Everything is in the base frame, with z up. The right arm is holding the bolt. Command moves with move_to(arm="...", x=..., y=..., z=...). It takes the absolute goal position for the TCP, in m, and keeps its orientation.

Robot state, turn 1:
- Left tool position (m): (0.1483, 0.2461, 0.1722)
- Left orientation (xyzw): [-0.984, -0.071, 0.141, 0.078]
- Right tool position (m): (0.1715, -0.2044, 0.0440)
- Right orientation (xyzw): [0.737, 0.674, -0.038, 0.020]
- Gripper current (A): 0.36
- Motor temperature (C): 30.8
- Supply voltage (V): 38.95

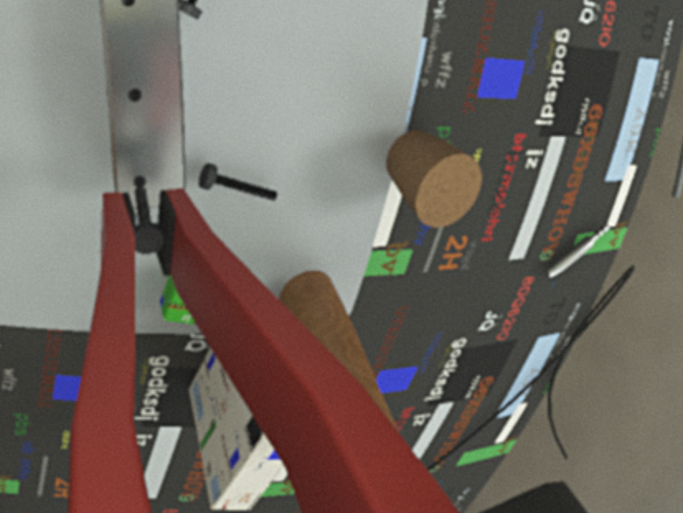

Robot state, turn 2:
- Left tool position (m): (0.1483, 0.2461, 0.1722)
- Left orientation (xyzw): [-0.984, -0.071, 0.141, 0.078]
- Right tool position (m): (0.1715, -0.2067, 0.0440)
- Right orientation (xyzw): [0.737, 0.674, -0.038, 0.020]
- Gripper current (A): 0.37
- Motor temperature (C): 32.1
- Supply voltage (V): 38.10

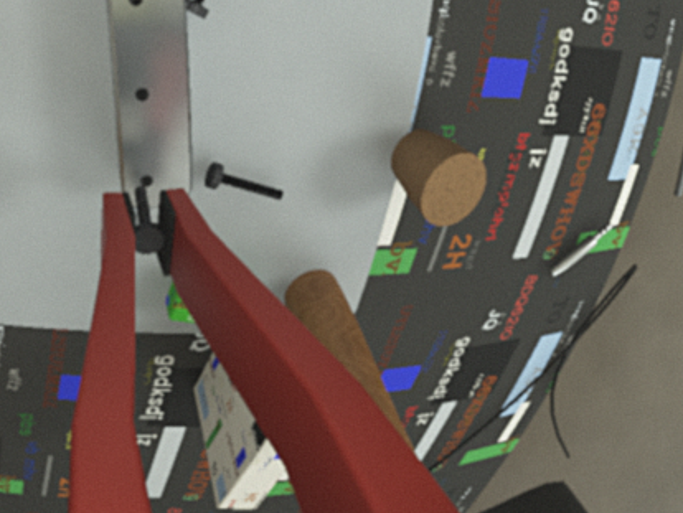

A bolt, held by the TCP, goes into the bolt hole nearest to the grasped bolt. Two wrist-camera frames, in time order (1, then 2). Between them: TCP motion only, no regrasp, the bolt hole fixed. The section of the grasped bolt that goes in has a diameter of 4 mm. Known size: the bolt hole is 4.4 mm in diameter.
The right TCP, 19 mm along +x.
move_to(arm="right", x=0.1905, y=-0.2067, z=0.0440)
